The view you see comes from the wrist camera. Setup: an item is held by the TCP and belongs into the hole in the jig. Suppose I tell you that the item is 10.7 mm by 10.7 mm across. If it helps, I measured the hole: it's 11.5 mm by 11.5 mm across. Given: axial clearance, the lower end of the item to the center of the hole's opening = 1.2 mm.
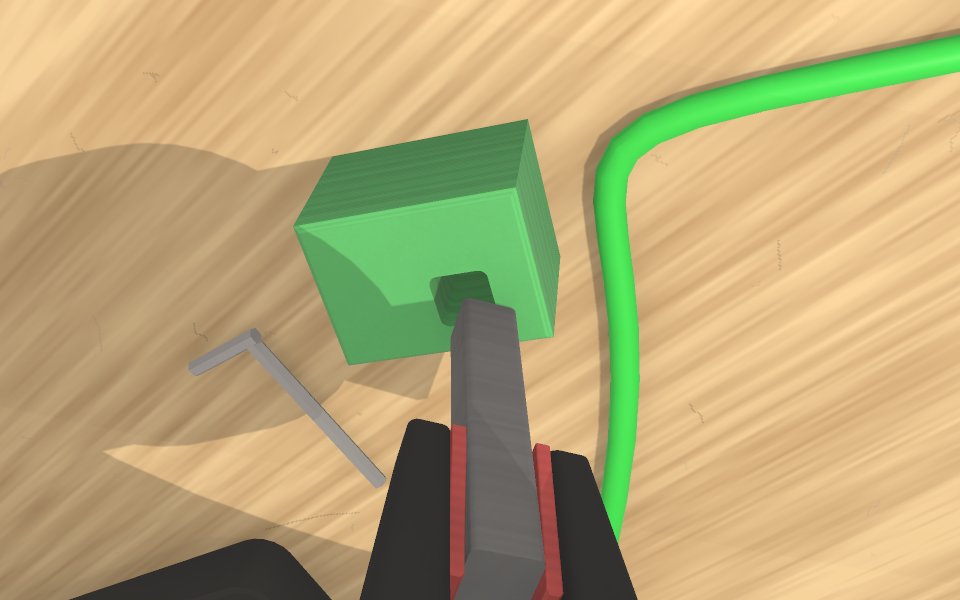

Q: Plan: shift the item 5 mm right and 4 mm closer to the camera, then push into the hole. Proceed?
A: No. That move goes the wrong way. Tilt the item's tail end 7.5° left and 4.2° farther from the camera, pivoting on its tip. Roll it 30.3° counterclockwise, as seen from its tail end. Move the item 5 mm left and 4 mm closer to the camera. Then push it straight in.
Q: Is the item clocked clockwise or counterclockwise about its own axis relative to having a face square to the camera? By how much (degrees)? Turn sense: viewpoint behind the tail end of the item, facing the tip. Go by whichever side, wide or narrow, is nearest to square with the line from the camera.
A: Clockwise, 19.2°
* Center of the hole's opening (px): (463, 299)
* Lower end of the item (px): (482, 325)
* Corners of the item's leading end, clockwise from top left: (463, 296), (517, 309), (501, 354), (449, 342)
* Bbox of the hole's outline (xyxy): [427, 269, 499, 327]
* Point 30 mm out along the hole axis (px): (441, 398)
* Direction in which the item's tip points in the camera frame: [-0.03, -0.51, 0.86]
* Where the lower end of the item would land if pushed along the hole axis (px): (483, 322)
